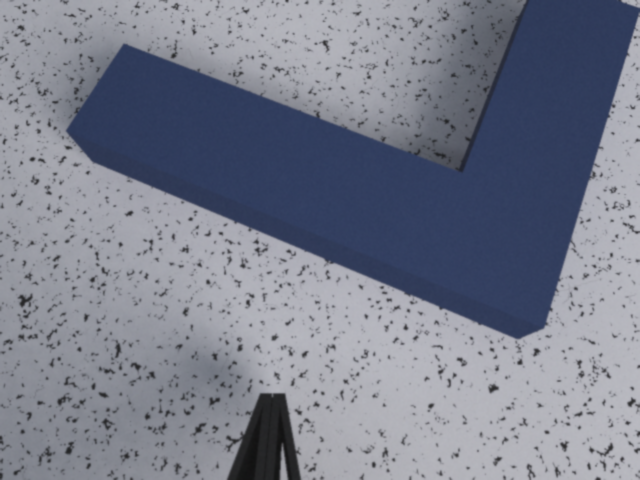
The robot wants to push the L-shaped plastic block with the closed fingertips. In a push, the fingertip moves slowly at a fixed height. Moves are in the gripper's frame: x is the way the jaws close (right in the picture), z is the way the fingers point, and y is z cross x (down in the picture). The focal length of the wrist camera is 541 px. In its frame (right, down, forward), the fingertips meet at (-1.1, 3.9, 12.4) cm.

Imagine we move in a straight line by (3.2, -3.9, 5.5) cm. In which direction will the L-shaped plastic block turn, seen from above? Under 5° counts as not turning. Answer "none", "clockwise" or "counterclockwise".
none

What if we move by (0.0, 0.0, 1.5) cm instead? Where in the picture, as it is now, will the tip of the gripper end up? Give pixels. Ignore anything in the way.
(278, 361)
